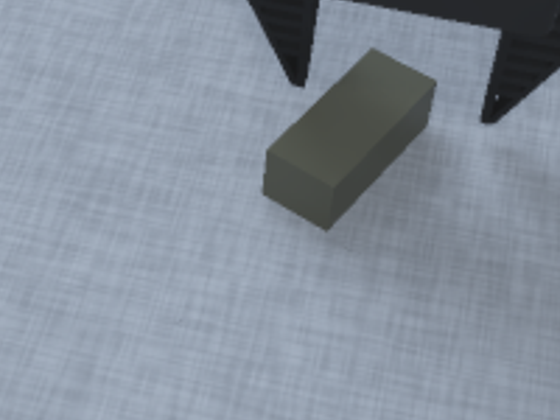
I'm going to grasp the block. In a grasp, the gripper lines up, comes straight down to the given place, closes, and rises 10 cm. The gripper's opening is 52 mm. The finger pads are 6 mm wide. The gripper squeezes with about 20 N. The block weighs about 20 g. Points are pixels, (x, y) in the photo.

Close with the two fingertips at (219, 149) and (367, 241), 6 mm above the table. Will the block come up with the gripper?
Yes.
